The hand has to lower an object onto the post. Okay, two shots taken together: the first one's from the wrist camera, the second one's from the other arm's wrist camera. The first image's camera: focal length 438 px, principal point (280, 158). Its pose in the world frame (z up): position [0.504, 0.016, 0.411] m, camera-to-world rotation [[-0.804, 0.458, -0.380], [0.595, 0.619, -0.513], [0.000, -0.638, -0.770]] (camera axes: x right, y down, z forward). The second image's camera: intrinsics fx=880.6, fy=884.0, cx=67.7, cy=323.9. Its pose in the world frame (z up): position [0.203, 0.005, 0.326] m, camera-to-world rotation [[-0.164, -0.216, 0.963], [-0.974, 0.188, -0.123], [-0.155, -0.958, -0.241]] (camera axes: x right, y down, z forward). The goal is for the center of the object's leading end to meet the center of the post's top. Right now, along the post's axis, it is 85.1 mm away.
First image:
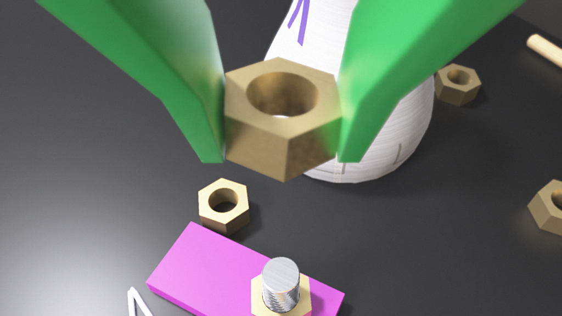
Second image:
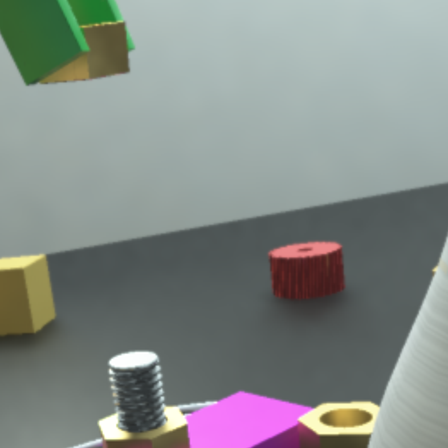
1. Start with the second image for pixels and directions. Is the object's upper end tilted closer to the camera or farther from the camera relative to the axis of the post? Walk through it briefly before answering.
If it were straight, the object would be seen about 91° from end-on
It's seen about 86° from end-on
Its upper end leans 91 - 86 = 5° closer to the camera, so its bottom points farther from the camera
Final answer: closer

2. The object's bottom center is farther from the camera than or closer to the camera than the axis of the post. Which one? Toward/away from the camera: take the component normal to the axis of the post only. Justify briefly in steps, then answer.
The second image: bottom at (81, 77), post at (133, 359)
The first image: bottom at (279, 137), post at (280, 273)
Let g be the gap along the axis, d the offset away from the second image's camera, and s the offset to the right in the second image
s ≈ -3.2 mm
In the second image it looks 82.0 mm out along the axis: 0.96 g + 0.29 d = 82.0
In the first image it looks -0.4 mm across the axis (right is positive): -0.9 d - 0.43 s = -0.4
Solving: g = 84.8 mm, d = 2.0 mm
Final answer: farther

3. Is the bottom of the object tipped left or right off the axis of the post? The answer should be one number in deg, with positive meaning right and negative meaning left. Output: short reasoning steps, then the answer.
Bottom at (81, 77)
10 mm back along its center line: (77, 40)
If it were straight, that would be at (75, 40)
The difference has a component of 1.4 px right
At about 3.53 px/mm, that's 1.4 / 3.53 = 0.4 mm
Its upper end leans asin(0.4 / 10) = 2° that way, so its bottom points left
Final answer: -2

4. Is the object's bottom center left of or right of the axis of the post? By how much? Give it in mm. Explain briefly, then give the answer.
Bottom at (81, 77), post at (133, 359)
Gap along the axis ≈ 85.1 mm
Pushed straight on, it lands at (122, 358)
Its miss has a component of 10.4 px left
Scale that way ≈ 3.24 px/mm
Offset = 10.4 / 3.24 = 3.2 mm
Final answer: left, 3.2 mm
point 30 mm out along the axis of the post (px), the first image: (280, 236)
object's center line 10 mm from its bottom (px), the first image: (281, 105)
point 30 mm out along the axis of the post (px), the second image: (119, 264)
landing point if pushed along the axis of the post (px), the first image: (279, 282)
